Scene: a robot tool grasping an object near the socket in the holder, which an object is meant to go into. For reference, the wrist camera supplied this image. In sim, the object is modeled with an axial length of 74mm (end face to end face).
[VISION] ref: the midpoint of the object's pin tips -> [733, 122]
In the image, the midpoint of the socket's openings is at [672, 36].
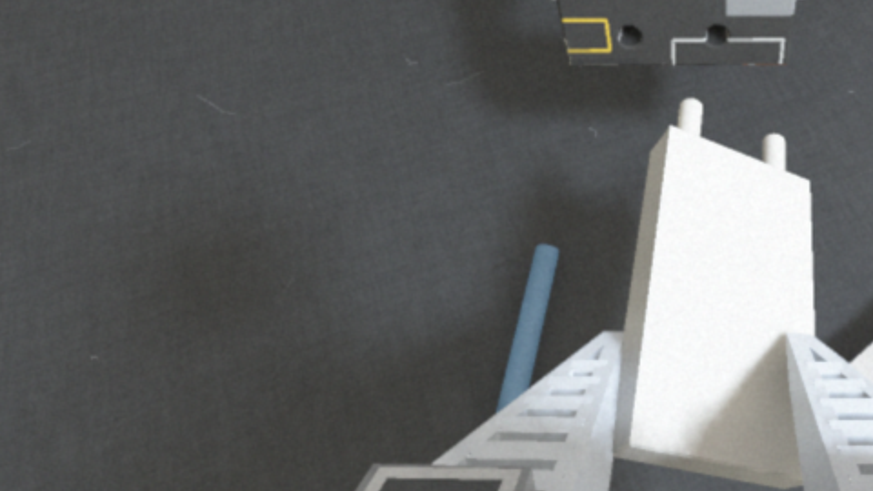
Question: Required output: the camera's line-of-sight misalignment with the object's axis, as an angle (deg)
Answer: 48.3 degrees

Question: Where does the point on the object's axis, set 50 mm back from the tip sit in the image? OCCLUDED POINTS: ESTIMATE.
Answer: [722, 331]

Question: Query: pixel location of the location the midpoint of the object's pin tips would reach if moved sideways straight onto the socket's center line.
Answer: [668, 99]

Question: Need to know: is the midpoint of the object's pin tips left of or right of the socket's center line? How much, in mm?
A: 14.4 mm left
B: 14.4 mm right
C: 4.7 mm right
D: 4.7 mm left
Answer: B

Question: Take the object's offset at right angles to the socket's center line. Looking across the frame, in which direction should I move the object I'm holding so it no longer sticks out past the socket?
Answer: To the left.

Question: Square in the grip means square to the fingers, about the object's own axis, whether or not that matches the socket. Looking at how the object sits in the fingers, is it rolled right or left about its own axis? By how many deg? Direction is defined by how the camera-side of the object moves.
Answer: Right, 28.5 degrees

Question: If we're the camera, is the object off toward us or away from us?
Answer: away from us

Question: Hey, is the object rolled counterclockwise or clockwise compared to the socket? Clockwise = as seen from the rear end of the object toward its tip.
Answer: Clockwise

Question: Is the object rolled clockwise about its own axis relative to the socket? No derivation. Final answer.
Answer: Yes

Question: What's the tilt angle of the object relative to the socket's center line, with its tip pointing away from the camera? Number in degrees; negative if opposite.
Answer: -9.3

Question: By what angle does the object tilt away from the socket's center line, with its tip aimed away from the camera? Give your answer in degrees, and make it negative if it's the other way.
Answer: -9.3

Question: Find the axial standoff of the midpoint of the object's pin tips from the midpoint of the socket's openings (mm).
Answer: 25.2 mm

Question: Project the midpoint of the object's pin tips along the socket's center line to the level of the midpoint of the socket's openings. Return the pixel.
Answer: [730, 58]

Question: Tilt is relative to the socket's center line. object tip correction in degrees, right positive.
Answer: -3.7

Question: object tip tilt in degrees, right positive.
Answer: 3.7
